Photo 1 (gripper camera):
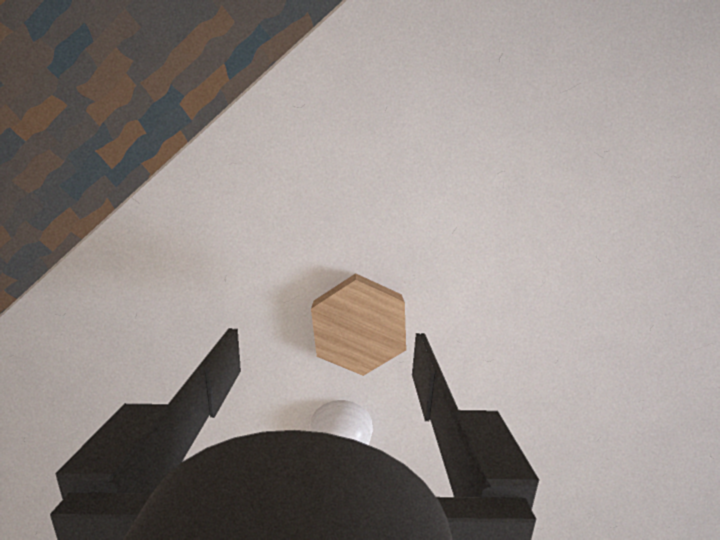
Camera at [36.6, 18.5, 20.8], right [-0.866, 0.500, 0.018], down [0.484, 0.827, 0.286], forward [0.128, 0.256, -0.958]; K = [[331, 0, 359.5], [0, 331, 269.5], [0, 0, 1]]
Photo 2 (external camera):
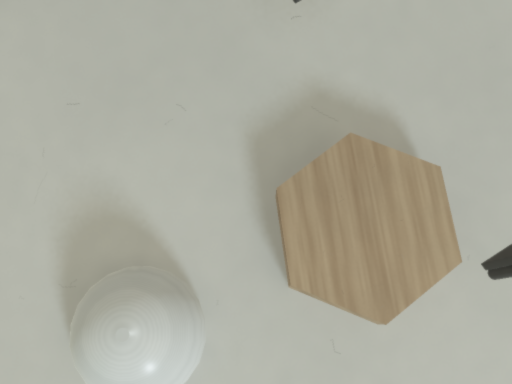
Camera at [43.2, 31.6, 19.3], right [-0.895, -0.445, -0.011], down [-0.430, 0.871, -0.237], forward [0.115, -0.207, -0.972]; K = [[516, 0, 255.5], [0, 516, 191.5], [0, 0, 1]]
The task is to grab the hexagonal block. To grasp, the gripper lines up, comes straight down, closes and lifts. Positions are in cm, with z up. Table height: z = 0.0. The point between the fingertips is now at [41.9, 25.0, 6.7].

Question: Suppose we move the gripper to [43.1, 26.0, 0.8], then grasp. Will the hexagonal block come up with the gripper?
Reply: No
